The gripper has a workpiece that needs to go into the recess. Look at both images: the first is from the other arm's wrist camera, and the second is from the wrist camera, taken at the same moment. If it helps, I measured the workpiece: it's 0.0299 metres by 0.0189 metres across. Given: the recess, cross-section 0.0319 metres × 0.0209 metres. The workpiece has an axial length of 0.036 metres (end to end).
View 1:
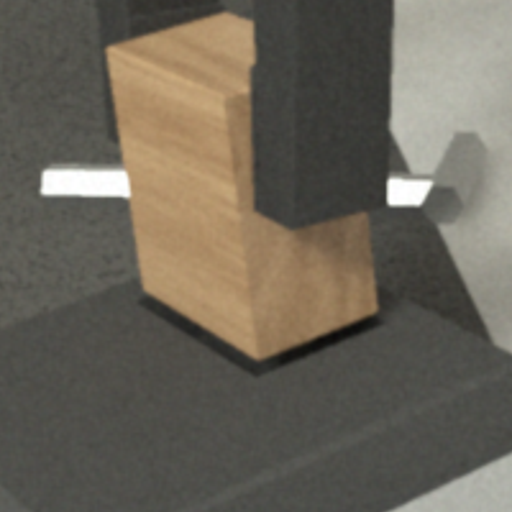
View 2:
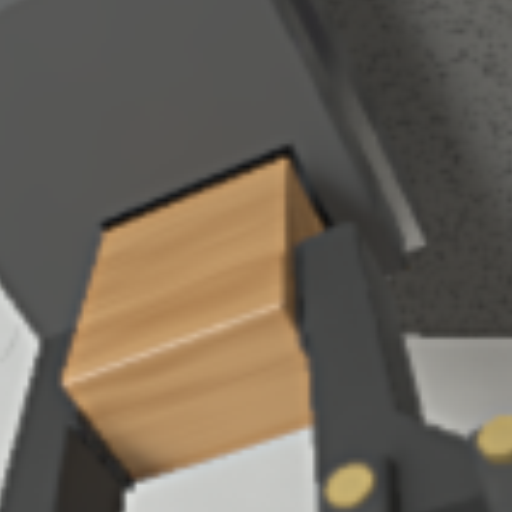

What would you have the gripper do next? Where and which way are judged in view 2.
It's lined up and straight, so slide it straight in.
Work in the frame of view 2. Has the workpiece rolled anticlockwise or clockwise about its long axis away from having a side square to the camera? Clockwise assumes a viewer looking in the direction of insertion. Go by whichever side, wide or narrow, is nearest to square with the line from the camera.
Anticlockwise
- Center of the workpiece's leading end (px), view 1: (257, 302)
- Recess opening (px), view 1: (257, 311)
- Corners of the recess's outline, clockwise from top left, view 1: (134, 301), (259, 254), (387, 322), (255, 377)
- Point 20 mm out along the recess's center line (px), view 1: (239, 176)
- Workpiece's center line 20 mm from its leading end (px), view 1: (240, 167)
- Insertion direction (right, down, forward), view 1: [0.10, 0.93, 0.36]
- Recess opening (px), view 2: (223, 239)
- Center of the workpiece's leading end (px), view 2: (222, 245)
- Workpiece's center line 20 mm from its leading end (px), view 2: (213, 323)
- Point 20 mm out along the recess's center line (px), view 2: (215, 316)
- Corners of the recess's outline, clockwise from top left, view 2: (98, 223), (290, 142), (348, 255), (164, 325)
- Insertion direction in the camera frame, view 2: [0.05, -0.55, 0.84]
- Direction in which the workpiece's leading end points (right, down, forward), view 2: [0.05, -0.55, 0.83]
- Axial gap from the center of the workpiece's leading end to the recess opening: 1.4 mm
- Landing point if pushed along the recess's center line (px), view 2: (222, 240)
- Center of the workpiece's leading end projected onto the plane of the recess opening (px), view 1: (259, 312)
